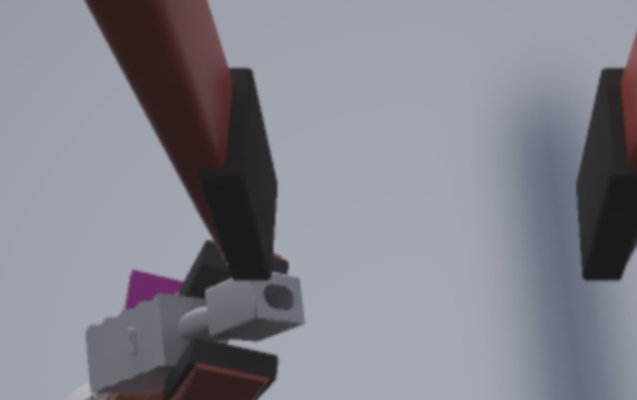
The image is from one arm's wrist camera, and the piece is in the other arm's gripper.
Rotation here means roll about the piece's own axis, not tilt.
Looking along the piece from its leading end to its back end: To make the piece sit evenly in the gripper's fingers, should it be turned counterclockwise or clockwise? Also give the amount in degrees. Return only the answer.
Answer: clockwise, 16 deg
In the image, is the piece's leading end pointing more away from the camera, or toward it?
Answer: toward
